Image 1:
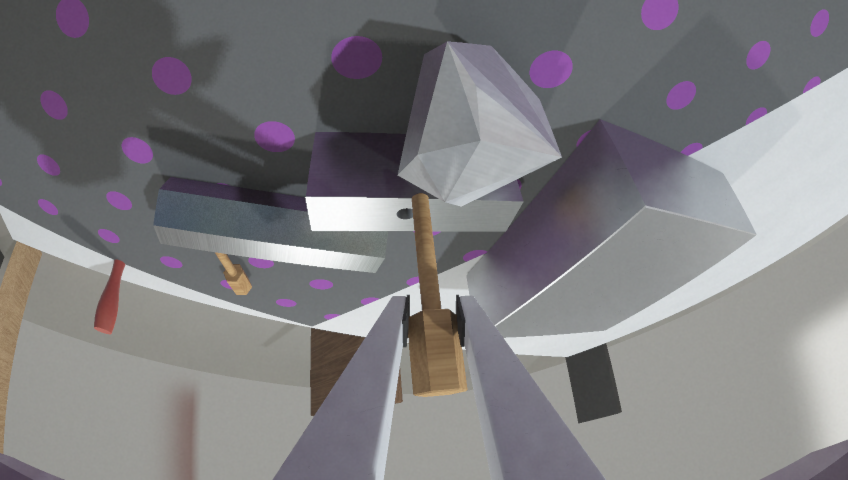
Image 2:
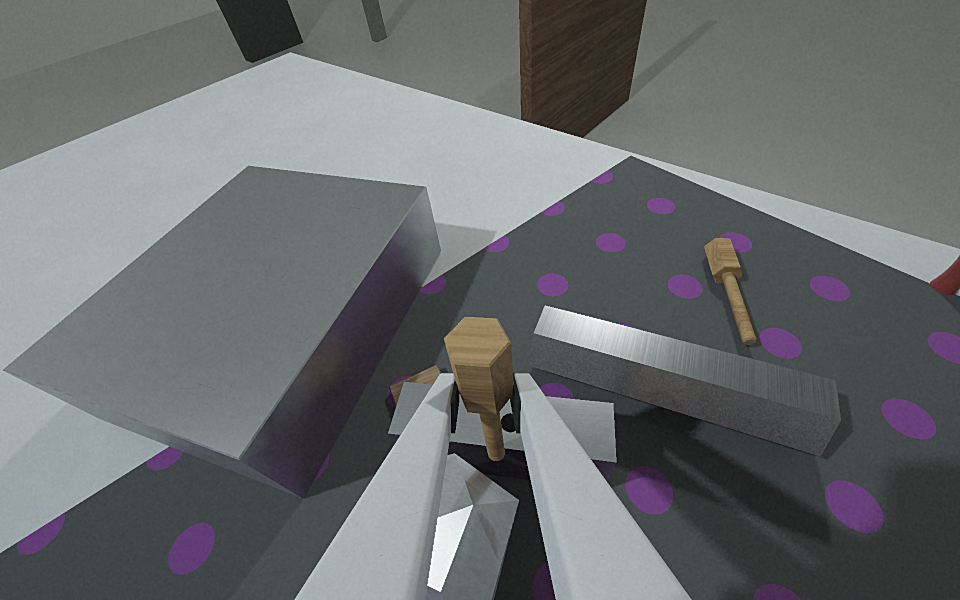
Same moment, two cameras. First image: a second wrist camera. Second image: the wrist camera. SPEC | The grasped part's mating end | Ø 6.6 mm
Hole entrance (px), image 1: [406, 213]
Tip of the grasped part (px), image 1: [419, 196]
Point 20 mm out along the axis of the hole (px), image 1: [409, 255]
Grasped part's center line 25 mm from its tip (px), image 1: [425, 253]
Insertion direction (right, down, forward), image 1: [-0.10, -0.84, 0.54]
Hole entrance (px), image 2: [510, 422]
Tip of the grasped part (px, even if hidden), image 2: [496, 453]
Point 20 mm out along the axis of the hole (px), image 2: [508, 400]
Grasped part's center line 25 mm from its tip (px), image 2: [491, 425]
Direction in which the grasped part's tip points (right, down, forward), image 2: [0.10, 0.67, 0.74]
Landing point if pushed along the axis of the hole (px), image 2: [496, 454]
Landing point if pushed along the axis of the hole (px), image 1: [419, 194]
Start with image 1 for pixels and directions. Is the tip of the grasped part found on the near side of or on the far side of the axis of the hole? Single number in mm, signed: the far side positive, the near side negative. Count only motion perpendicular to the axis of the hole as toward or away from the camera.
-12.6
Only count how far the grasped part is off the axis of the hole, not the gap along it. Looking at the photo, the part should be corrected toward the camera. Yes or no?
No
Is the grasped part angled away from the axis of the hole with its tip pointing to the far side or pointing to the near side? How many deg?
2° to the near side
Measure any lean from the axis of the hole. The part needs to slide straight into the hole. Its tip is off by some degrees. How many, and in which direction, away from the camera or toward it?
2 degrees, toward the camera.
